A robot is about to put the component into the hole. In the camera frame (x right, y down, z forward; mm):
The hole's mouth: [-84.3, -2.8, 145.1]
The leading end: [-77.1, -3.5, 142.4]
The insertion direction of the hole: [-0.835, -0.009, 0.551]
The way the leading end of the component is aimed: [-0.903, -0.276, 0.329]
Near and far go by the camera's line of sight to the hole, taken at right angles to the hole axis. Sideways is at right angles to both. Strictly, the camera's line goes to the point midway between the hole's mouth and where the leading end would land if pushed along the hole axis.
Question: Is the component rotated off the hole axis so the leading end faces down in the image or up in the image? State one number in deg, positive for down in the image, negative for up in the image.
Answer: -16
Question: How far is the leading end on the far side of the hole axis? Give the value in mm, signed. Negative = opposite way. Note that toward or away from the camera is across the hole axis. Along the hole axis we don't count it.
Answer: 2
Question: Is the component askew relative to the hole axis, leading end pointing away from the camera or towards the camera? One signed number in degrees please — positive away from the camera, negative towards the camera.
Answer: -13
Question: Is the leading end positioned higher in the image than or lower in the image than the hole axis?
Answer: higher
